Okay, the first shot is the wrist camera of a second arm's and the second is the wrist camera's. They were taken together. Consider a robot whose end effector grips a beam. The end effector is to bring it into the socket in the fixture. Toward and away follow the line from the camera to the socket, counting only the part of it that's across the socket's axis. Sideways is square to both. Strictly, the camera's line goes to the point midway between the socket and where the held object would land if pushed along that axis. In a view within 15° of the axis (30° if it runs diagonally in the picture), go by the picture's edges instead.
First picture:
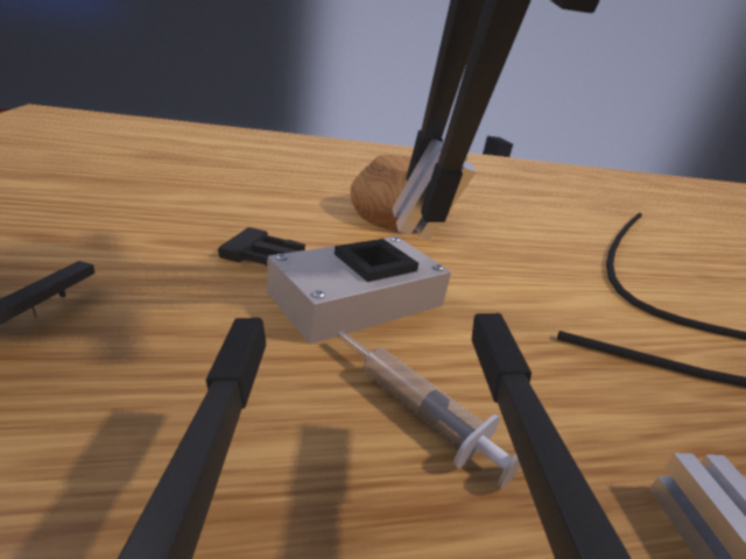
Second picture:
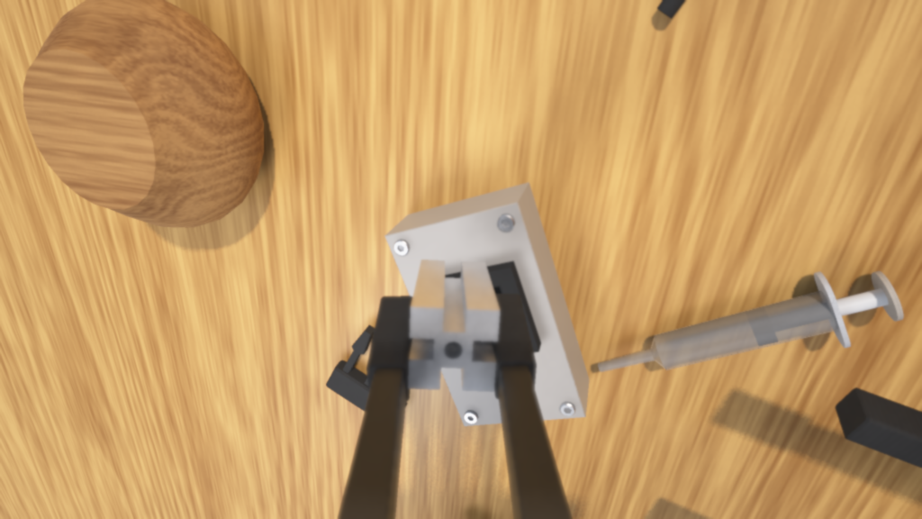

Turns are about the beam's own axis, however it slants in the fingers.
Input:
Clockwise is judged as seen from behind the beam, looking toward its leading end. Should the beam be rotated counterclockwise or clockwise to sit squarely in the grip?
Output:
Counterclockwise
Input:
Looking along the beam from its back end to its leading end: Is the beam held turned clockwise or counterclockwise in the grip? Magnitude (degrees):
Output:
Clockwise, 4°
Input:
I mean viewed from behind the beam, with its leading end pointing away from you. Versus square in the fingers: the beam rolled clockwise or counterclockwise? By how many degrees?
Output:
Clockwise, 4°
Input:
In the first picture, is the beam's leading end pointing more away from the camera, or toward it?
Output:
Away
